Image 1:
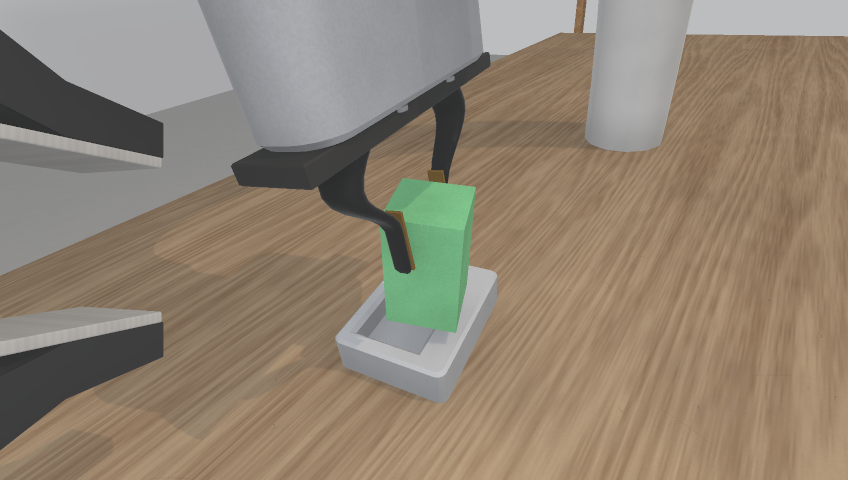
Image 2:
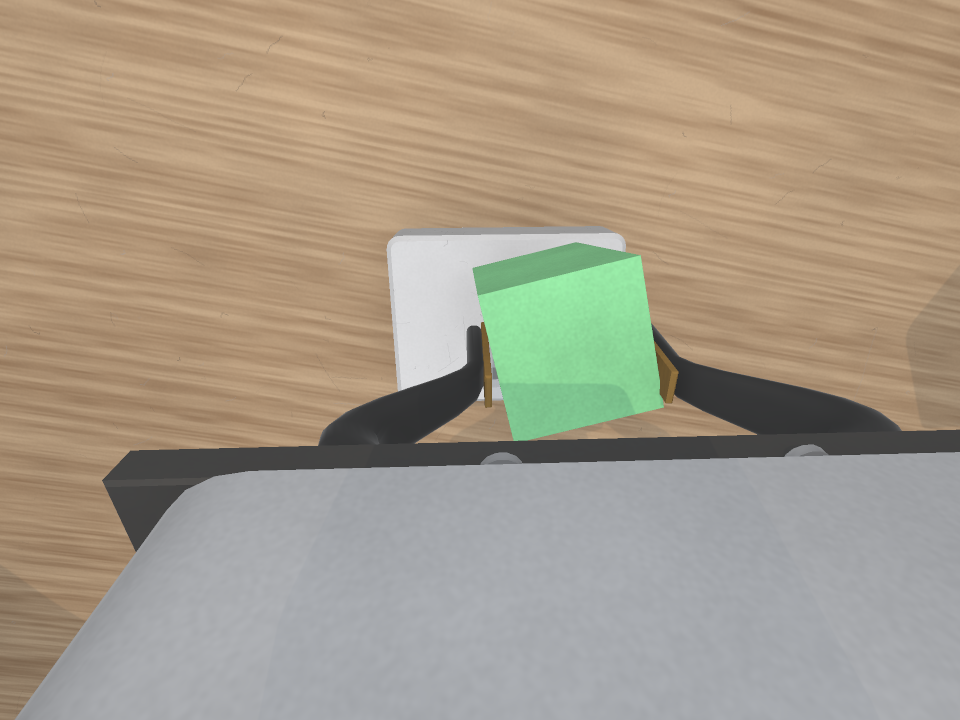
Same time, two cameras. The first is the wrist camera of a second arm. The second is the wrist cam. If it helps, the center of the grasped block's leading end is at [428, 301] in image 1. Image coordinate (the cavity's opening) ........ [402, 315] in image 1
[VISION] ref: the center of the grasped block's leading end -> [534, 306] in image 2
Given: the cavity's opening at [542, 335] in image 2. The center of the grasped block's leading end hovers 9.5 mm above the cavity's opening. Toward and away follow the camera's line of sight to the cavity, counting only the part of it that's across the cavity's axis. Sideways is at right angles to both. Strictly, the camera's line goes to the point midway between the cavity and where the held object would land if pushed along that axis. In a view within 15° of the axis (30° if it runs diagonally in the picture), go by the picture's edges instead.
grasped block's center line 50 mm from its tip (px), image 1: [430, 208]
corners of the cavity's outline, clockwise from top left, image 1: [390, 286], [447, 302], [417, 350], [355, 329]
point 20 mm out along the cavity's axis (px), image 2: [553, 358]
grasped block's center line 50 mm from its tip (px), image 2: [571, 350]
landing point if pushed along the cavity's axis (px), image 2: [530, 297]
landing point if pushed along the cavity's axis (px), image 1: [430, 316]
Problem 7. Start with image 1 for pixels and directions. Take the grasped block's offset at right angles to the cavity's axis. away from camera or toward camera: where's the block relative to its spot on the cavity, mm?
toward camera, 3.2 mm
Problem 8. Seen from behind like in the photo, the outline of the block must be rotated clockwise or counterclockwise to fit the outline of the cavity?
clockwise
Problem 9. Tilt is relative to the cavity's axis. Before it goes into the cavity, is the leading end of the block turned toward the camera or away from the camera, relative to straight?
away
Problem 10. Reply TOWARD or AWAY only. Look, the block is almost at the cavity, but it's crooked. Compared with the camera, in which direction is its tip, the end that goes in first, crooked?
AWAY
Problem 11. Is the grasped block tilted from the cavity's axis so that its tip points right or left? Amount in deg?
left, 5°
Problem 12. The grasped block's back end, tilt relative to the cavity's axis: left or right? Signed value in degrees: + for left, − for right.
-5
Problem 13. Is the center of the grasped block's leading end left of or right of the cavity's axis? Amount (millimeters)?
right, 12.6 mm
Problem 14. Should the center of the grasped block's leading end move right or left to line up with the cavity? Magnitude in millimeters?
left, 12.6 mm
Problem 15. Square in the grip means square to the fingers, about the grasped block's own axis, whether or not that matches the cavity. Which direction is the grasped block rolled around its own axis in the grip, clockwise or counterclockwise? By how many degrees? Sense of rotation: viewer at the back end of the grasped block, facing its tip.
counterclockwise, 13°
